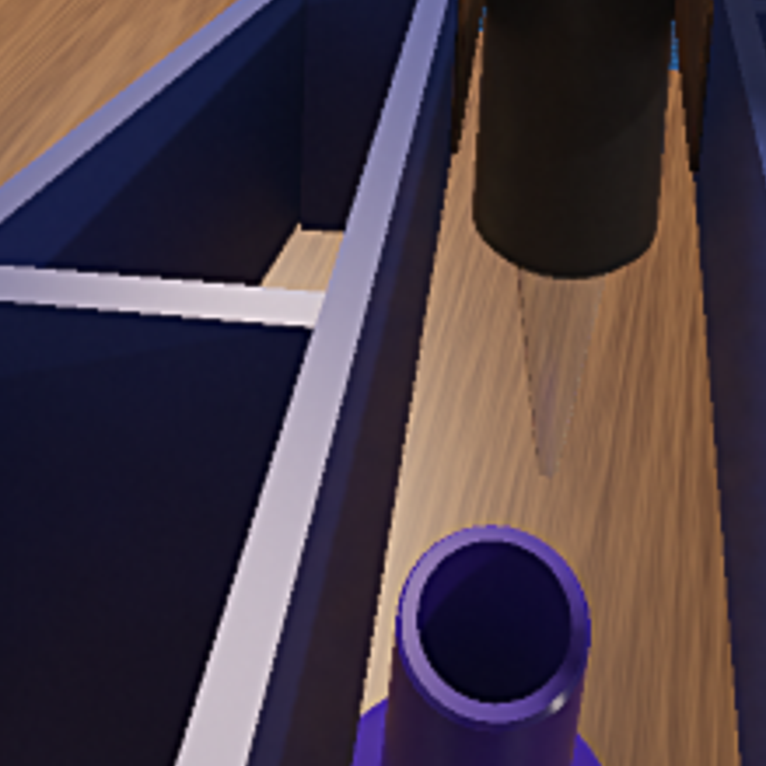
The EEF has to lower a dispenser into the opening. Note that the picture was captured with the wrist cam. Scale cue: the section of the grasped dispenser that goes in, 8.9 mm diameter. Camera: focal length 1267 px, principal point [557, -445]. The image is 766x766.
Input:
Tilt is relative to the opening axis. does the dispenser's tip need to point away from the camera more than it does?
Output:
yes
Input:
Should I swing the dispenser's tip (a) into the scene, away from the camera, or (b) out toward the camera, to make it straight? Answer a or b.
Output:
a
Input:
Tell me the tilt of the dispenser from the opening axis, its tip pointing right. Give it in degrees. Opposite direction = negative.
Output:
3
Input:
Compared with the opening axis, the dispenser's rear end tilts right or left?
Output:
Left
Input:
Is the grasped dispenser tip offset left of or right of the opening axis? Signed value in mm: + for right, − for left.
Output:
2.7
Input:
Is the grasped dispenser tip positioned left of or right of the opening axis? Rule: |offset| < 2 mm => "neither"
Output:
Right
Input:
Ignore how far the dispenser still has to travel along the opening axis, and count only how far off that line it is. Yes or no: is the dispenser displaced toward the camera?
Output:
No
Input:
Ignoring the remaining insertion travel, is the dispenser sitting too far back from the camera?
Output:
Yes.
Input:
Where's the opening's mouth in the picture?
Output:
[494, 617]
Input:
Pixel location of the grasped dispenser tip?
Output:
[547, 468]
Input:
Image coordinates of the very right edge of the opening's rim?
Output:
[571, 632]
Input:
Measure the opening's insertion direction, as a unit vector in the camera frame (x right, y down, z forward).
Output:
[-0.11, 0.97, 0.23]
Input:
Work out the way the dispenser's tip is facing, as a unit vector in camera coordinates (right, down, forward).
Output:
[-0.06, 0.99, 0.12]
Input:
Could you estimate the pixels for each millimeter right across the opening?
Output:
12.5
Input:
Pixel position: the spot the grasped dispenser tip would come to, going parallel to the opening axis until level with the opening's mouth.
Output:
[539, 524]
